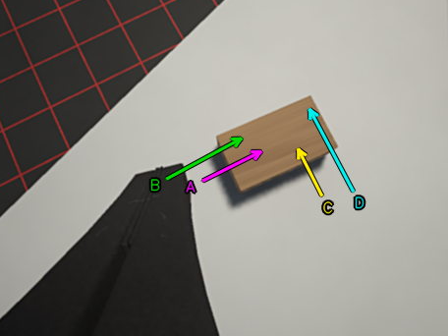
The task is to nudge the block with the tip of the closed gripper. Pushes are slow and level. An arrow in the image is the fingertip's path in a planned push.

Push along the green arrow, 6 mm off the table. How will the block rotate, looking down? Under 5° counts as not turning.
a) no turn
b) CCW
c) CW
c
